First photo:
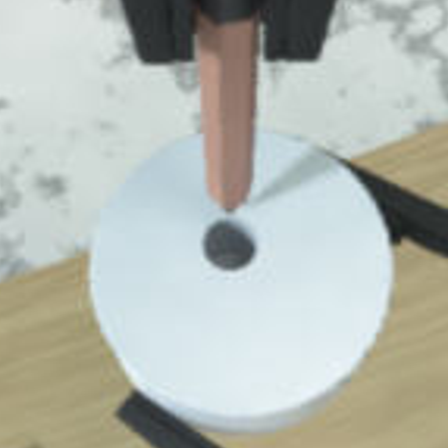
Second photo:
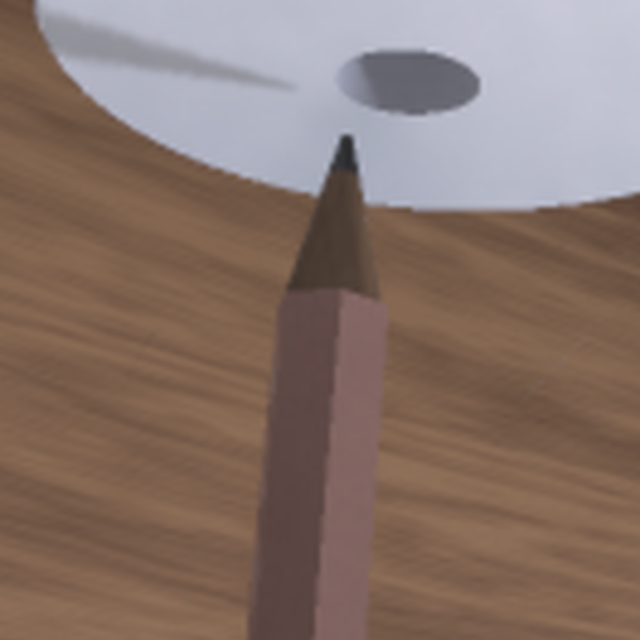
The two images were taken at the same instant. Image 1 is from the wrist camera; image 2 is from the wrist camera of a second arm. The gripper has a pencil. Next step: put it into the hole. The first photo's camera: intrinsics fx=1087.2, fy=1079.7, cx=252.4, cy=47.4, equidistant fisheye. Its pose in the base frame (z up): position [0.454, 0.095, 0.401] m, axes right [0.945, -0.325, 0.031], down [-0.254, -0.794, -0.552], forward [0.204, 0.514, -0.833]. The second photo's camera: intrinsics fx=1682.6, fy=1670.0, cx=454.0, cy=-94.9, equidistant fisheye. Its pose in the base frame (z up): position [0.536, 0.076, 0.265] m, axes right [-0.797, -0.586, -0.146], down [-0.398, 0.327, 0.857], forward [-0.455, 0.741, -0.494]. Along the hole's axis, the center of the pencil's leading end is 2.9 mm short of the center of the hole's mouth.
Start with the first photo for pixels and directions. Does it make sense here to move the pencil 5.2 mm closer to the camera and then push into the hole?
Yes. It's already straight, so go ahead.
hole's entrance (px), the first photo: (230,244)
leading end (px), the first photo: (229,212)
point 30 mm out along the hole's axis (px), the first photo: (228,189)
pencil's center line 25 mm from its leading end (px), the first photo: (229,162)
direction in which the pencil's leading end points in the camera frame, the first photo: [-0.02, 0.46, 0.89]
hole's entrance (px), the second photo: (408,83)
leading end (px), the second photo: (347,136)
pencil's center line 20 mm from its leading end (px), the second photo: (323,409)
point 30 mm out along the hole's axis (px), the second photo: (382,507)
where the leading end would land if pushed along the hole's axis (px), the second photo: (350,99)
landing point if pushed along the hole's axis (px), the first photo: (229,217)
